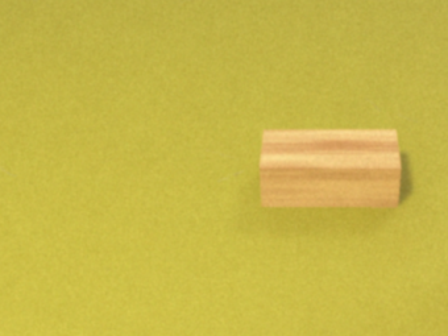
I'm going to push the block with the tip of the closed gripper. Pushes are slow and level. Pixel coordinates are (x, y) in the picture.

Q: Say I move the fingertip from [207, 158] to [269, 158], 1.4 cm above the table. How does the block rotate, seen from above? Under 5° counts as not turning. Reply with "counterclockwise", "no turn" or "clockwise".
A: no turn
